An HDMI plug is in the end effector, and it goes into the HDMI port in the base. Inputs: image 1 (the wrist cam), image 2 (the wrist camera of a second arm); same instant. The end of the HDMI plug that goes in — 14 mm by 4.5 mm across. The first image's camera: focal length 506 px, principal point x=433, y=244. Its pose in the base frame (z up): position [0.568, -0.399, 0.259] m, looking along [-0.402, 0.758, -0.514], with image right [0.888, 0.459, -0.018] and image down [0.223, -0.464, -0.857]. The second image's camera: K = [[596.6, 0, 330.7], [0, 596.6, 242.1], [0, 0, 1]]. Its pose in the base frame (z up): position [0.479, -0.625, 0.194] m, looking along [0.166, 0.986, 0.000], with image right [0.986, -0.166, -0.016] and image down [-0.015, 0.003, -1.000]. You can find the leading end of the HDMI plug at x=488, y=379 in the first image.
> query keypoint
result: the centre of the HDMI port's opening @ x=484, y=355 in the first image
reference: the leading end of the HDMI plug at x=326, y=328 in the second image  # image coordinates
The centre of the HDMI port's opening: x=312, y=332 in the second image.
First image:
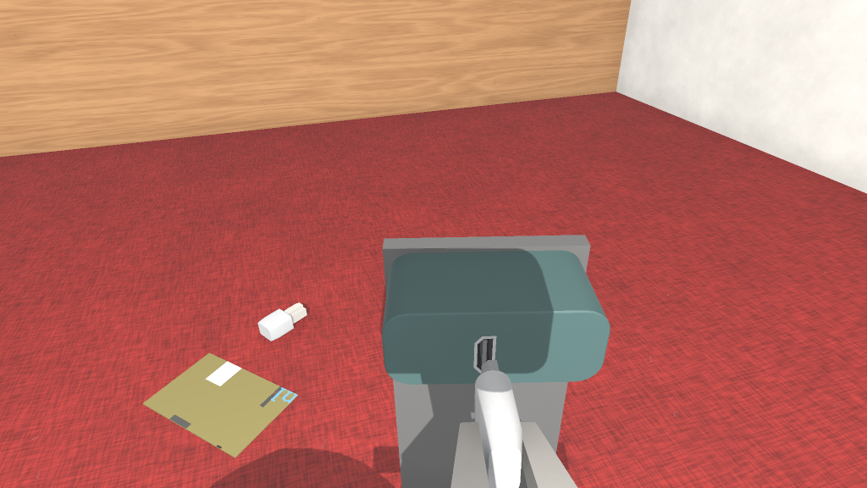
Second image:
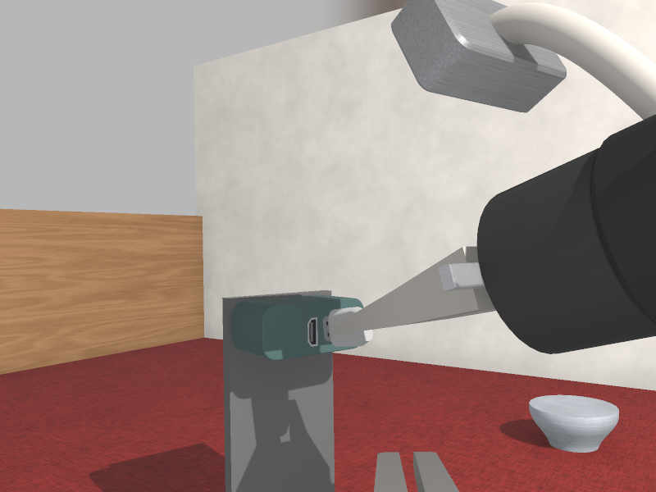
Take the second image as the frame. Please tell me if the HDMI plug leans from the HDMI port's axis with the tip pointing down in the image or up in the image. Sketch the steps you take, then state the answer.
Tip at x=326, y=328
10 mm back along its center line: x=337, y=328
If it were straight, that would be at x=337, y=330
The difference has a component of 2.7 px up in the image
At about 1.85 px/mm, that's 2.7 / 1.85 = 1.5 mm
Its back end leans asin(1.5 / 10) = 9° that way, so its tip points down in the image
Final answer: Down
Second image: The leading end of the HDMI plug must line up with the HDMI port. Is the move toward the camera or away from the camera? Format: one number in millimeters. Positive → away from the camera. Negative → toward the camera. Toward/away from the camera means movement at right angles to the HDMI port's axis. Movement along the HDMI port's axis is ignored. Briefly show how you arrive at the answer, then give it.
The second image: tip at x=326, y=328, HDMI port at x=312, y=332
The first image: tip at x=488, y=379, HDMI port at x=484, y=355
Let g be the gap along the axis, d the offset away from the second image's camera, and s the offset downward in the second image
s ≈ -3.2 mm
In the second image it looks 7.3 mm out along the axis: 0.59 g + 0.81 d + 0.01 s = 7.3
In the first image it looks 0.3 mm across the axis (right is positive): 0.93 d - 0.37 s = 0.3
Solving: g = 13.7 mm, d = -1.0 mm
Final answer: 1.0
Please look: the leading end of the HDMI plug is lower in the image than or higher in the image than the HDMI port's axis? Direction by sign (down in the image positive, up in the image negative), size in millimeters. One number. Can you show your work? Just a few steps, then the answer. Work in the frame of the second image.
Tip at x=326, y=328, HDMI port at x=312, y=332
Gap along the axis ≈ 13.7 mm
Pushed straight in, it lands at x=312, y=326
Its miss has a component of 5.6 px up in the image
Scale that way ≈ 1.75 px/mm
Offset = 5.6 / 1.75 = 3.2 mm
Final answer: -3.2
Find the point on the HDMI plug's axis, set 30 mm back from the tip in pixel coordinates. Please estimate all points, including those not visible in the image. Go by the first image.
x=502, y=455
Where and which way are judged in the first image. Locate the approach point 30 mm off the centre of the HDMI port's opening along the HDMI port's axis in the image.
x=494, y=431
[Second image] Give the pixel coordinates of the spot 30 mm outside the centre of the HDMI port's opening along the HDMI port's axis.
x=345, y=338
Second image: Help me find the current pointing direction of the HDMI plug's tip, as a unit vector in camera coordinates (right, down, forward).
[-0.60, 0.16, 0.78]
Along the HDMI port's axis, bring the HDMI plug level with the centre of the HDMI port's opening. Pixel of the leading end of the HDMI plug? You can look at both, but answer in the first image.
x=484, y=347
